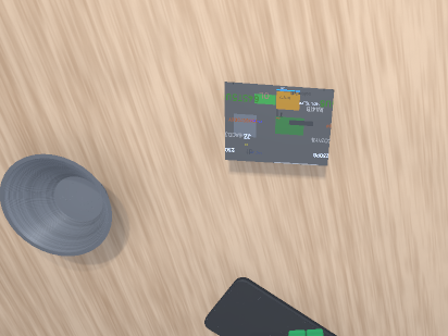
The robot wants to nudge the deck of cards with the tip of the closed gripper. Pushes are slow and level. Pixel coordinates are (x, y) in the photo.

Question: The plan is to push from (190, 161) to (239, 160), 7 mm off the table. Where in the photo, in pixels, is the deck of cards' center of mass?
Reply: (278, 125)

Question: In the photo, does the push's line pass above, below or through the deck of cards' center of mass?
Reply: Below it

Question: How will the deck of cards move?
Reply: It slides, and turns counterclockwise by about 10° (seen from above).
